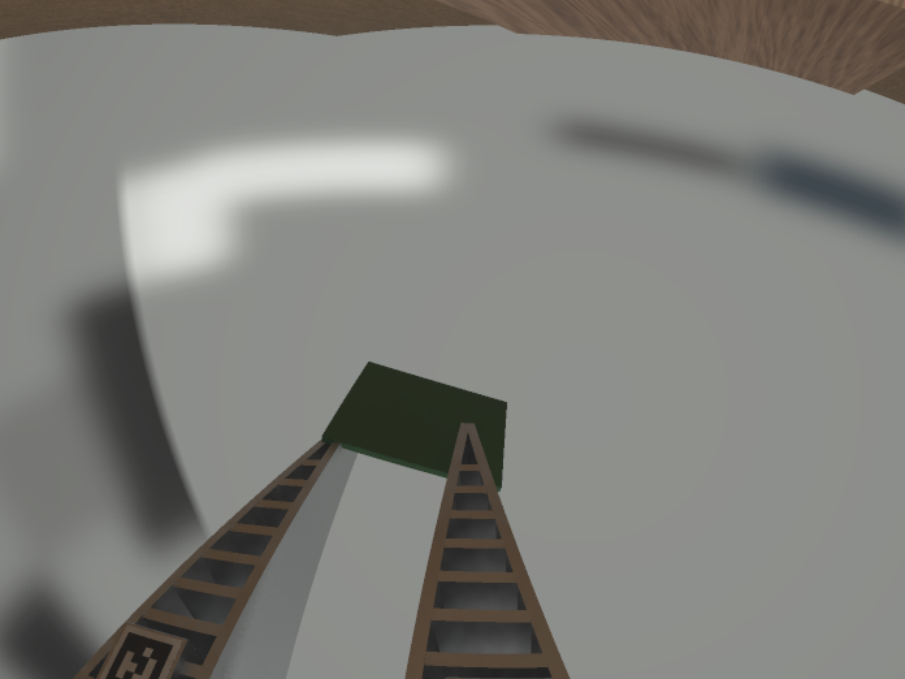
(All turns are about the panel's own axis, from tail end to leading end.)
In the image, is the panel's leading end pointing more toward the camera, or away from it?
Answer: away

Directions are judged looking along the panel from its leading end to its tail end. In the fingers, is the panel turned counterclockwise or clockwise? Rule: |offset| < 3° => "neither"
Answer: counterclockwise

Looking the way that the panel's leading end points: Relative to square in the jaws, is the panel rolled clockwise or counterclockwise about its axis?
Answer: clockwise

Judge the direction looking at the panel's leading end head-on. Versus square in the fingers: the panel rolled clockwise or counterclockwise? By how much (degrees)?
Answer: counterclockwise, 18°
